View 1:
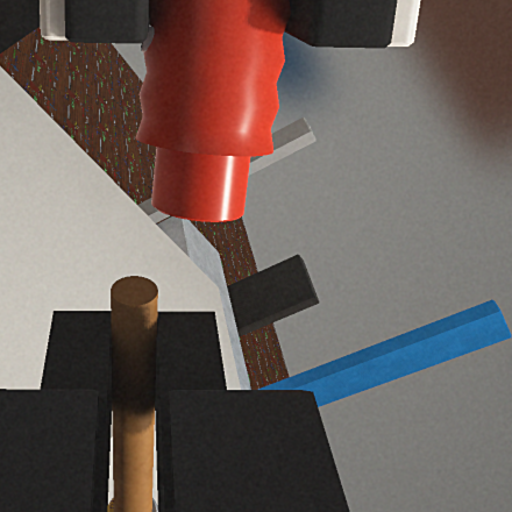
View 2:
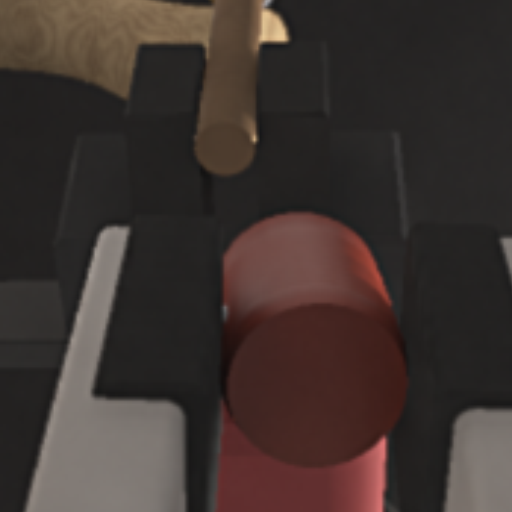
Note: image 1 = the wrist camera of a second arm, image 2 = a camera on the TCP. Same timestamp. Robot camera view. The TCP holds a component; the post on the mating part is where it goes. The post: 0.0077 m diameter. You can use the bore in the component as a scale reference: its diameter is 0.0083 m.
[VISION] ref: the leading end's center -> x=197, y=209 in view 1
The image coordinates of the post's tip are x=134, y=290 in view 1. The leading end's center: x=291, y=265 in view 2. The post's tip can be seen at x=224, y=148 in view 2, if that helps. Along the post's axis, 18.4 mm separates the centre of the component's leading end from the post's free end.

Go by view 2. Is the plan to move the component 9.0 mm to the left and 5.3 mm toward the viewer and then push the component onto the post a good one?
No. Tilt the component's tail end 3° to the left and 15° away from the viewer, pivoting on its leading end. Then make that move, and push it straight on.

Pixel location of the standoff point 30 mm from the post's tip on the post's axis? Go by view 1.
x=135, y=115

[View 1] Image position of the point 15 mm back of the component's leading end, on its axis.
x=208, y=101

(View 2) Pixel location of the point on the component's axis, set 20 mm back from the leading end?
x=304, y=326

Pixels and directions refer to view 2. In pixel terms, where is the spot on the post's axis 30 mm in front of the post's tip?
x=212, y=279

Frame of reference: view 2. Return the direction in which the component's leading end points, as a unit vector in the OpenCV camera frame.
[-0.07, -0.30, 0.95]

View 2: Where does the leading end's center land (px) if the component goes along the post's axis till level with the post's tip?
x=292, y=188

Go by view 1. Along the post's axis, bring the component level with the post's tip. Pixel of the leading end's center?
x=191, y=314

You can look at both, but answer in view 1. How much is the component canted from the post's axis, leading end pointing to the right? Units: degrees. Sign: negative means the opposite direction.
-4

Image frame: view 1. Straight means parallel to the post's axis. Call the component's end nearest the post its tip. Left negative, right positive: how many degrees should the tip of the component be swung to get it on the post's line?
4°

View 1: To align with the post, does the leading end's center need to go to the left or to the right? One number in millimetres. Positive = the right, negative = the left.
-9.0

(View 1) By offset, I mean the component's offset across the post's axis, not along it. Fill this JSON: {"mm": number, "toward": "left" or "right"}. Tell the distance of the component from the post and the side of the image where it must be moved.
{"mm": 9.0, "toward": "left"}
